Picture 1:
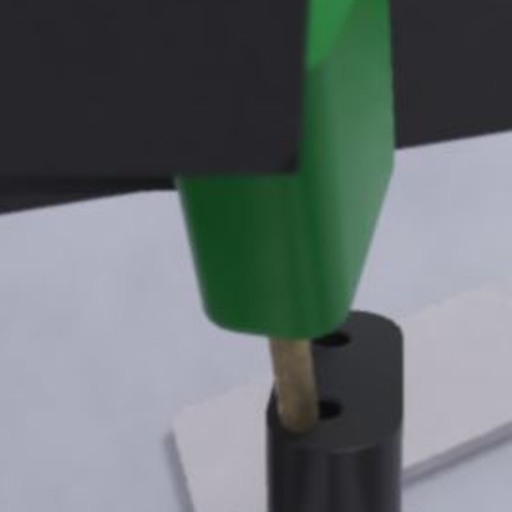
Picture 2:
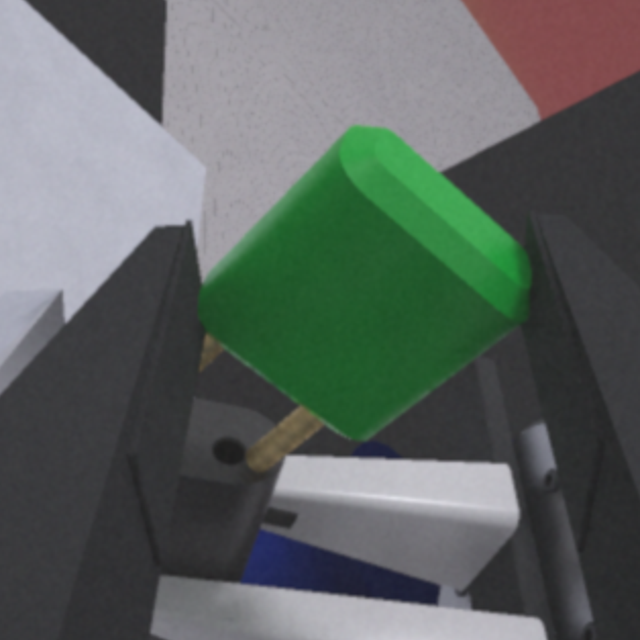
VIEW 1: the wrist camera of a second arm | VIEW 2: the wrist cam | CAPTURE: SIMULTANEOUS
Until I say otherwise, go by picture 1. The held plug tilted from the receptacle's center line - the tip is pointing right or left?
Right
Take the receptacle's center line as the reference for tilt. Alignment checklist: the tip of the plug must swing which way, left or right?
left
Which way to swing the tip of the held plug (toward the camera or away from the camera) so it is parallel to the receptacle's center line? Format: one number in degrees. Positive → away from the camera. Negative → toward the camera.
-24
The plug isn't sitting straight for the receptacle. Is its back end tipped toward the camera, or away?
Toward
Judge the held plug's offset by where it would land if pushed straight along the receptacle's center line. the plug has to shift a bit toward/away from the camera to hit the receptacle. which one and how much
away, 5.1 mm
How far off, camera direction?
5.1 mm too close to the camera.
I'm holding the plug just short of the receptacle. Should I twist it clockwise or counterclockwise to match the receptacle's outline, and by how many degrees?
Counterclockwise, 11 degrees.
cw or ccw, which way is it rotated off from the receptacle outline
cw
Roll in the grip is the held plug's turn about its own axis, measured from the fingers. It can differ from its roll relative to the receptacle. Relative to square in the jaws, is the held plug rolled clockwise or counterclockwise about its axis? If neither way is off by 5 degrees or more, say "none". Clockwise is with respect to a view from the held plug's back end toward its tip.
Clockwise
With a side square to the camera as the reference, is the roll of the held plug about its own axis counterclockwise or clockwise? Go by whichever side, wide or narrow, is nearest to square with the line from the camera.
Clockwise
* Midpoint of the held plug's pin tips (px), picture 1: [320, 354]
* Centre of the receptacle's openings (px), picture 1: [326, 370]
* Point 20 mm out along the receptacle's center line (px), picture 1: [326, 222]
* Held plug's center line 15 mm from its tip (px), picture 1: [310, 267]
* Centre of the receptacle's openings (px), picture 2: [169, 440]
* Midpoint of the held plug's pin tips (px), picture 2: [207, 427]
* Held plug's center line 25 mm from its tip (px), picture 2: [307, 339]
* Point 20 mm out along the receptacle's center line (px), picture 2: [191, 349]
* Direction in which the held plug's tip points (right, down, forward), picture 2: [-0.66, 0.57, 0.50]
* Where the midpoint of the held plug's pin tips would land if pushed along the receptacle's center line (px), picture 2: [201, 447]
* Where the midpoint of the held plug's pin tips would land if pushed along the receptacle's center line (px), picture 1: [320, 389]
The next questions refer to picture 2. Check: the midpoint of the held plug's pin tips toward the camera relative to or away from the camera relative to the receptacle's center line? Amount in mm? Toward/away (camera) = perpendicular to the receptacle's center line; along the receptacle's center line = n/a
0.0 mm
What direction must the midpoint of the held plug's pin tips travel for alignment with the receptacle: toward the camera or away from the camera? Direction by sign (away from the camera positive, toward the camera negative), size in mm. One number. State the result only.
0.0
